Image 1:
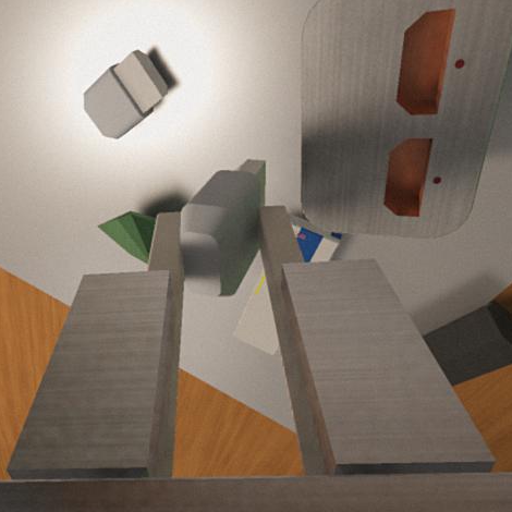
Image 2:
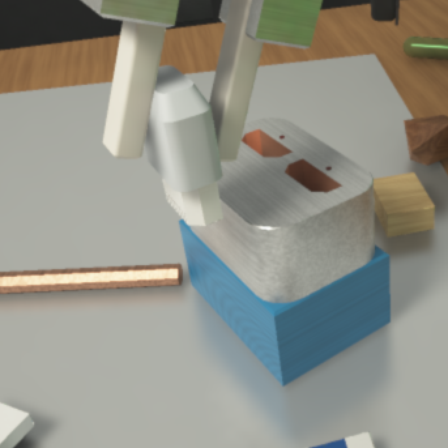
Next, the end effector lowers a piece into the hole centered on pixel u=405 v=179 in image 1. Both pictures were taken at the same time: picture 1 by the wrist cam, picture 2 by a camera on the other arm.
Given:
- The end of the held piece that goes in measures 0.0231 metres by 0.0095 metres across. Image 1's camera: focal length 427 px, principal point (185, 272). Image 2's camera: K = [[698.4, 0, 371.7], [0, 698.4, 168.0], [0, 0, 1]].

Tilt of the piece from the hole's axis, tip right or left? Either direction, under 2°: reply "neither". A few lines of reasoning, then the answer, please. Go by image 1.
Tip at (250, 193)
30 mm back along its center line: (217, 241)
If it were straight, that would be at (218, 242)
The difference has a component of 1.5 px left
At about 3.68 px/mm, that's 1.5 / 3.68 = 0.4 mm
Its rear end leans asin(0.4 / 30) = 1° that way, so its tip points right
So: neither
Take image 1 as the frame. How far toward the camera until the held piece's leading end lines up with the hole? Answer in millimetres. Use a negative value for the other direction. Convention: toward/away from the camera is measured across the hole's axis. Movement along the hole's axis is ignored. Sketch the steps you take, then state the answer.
Image 1: tip at (250, 193), hole at (405, 179)
Image 2: tip at (192, 207), hole at (310, 176)
Let g be the gap along the axis, d the offset away from image 1's camera, and s the offset to the right in image 1
s ≈ -41.0 mm
In image 1 it looks 2.6 mm out along the axis: 0.4 g + 0.85 d + 0.33 s = 2.6
In image 2 it looks -6.2 mm out along the axis: 0.85 g - 0.51 d + 0.14 s = -6.2
Solving: g = 8.5 mm, d = 15.0 mm
So: 15.0
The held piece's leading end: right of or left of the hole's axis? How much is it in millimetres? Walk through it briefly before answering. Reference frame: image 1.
Tip at (250, 193), hole at (405, 179)
Gap along the axis ≈ 8.3 mm
Pushed straight in, it lands at (258, 183)
Its miss has a component of 136.2 px left
Scale that way ≈ 3.32 px/mm
Offset = 136.2 / 3.32 = 41.0 mm
So: left, 41.0 mm
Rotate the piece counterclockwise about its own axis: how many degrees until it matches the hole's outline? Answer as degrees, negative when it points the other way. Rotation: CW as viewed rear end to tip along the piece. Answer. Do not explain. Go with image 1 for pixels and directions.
3
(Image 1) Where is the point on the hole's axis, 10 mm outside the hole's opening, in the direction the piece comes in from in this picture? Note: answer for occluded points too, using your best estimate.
(404, 194)
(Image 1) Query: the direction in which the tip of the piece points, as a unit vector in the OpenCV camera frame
[0.41, -0.56, 0.72]
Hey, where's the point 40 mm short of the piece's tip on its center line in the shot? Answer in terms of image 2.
(167, 84)
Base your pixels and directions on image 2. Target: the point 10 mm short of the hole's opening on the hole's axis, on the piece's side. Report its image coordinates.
(307, 151)
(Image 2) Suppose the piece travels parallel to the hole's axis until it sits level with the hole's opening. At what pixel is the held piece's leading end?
(196, 229)
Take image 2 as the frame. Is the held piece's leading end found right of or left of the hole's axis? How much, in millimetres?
left, 37.8 mm
